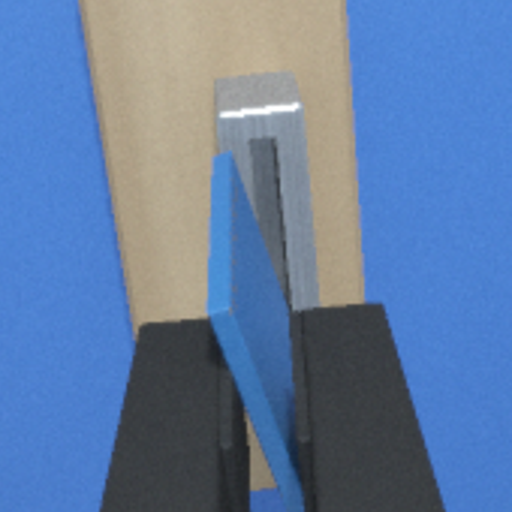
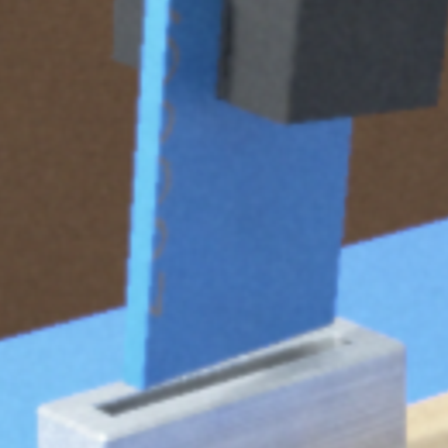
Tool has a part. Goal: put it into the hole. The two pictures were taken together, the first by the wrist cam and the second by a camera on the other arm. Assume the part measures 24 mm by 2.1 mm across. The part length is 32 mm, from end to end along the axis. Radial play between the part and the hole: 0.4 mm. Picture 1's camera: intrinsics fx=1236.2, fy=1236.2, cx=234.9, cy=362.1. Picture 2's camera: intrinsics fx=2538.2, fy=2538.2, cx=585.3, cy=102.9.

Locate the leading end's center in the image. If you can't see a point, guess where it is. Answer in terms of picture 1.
(256,248)

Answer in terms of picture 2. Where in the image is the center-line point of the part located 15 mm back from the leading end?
(246,177)

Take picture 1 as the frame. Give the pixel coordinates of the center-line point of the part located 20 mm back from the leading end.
(259,346)

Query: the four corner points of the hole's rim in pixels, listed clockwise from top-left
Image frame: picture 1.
(249,141), (275,138), (294,340), (270,343)

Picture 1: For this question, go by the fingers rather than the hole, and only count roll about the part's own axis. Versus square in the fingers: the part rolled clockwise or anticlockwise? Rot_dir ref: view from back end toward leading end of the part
anticlockwise

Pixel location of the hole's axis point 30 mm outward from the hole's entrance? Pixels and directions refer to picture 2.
(218,19)

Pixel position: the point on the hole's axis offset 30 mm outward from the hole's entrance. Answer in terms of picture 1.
(293,374)

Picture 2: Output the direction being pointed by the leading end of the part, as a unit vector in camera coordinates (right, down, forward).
[-0.10, 0.97, 0.23]

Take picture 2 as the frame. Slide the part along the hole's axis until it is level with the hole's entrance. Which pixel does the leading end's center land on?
(233,381)

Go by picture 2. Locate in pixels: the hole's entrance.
(228,372)

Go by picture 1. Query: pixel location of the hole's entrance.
(273,245)

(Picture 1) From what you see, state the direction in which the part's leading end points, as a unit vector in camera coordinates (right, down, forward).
[0.00, -0.55, 0.83]

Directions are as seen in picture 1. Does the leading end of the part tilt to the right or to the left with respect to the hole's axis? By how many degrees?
3° right

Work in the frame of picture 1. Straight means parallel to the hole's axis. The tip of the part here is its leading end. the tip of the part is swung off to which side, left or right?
right

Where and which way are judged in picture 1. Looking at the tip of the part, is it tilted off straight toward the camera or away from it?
Toward

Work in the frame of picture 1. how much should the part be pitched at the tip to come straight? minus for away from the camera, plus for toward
-5°

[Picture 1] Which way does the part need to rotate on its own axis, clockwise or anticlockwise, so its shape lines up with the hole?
clockwise

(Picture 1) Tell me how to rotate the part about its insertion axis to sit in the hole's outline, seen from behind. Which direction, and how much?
Clockwise, 12 degrees

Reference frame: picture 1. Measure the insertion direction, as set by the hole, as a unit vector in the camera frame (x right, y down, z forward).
[-0.04, -0.48, 0.88]

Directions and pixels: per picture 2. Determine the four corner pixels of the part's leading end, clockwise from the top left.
(122,384), (315,319), (334,325), (142,391)

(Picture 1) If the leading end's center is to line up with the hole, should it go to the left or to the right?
right

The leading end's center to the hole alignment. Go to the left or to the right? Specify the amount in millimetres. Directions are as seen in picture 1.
1.9 mm right

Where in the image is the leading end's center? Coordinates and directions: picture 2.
(233,353)

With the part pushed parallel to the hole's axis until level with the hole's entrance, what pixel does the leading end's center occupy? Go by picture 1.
(255,240)

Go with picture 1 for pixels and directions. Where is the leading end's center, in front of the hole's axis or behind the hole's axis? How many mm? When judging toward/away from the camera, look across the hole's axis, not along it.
0.9 mm in front
